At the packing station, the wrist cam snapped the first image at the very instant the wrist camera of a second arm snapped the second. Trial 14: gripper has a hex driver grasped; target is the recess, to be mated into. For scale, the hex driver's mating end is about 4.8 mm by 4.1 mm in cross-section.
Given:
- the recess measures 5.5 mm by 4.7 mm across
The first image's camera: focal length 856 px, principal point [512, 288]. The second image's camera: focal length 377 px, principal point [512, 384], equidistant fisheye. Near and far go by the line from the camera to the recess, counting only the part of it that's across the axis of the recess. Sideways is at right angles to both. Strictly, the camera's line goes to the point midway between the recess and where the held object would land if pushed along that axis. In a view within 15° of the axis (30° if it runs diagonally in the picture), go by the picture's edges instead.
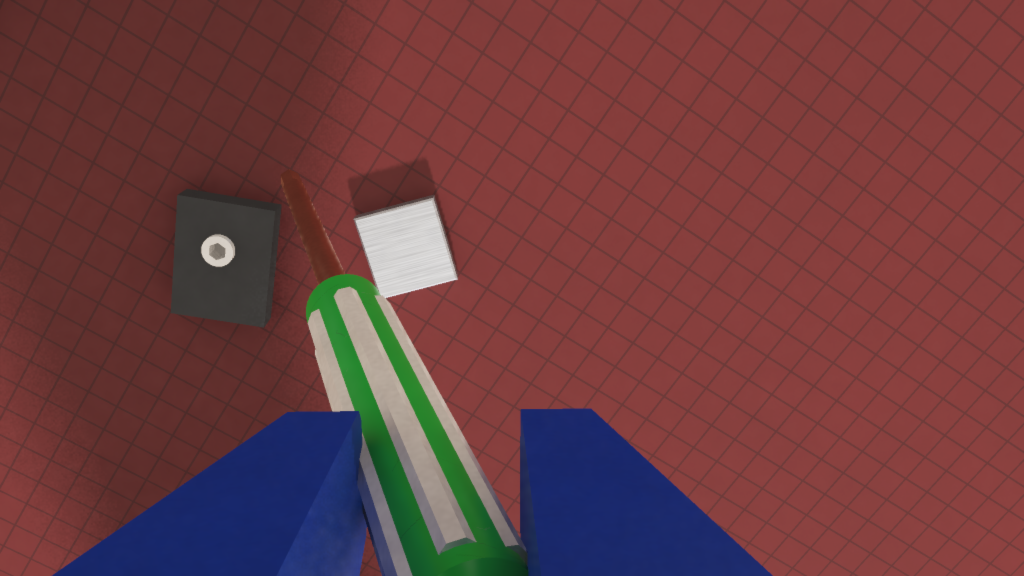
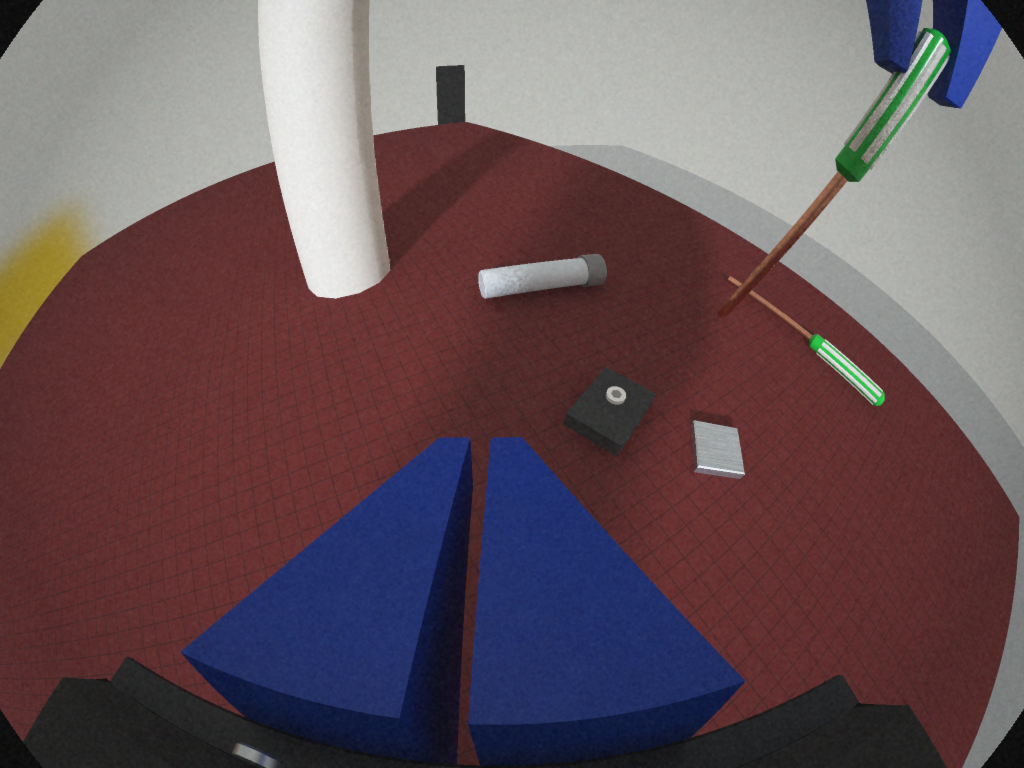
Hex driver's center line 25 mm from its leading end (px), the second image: [755, 277]

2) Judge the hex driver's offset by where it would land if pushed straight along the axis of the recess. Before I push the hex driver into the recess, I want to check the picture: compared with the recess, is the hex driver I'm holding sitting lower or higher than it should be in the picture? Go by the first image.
higher

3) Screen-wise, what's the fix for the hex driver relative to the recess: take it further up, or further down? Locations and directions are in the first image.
Take it further down on the screen.
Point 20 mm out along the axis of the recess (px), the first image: [195, 272]

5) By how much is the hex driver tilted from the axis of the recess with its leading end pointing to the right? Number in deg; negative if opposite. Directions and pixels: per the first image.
-17.7

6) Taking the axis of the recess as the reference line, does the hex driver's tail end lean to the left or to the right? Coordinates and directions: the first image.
Right
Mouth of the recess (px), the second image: [616, 393]
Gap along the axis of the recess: 40.3 mm
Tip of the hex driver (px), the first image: [289, 178]
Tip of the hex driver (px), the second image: [720, 314]
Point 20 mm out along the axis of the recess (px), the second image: [627, 362]

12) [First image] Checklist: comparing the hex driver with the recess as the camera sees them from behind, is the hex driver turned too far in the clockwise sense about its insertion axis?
No

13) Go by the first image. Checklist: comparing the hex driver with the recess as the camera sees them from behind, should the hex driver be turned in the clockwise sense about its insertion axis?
Yes
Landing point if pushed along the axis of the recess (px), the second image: [690, 377]

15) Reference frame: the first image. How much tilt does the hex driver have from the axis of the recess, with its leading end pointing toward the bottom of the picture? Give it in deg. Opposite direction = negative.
-2.8

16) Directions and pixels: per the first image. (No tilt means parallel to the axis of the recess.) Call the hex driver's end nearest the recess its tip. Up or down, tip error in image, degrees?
Up 2.8°
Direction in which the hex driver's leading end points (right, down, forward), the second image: [-0.27, 0.50, 0.82]
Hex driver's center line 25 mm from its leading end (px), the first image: [301, 206]
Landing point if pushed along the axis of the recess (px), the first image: [320, 149]
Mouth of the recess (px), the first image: [217, 251]
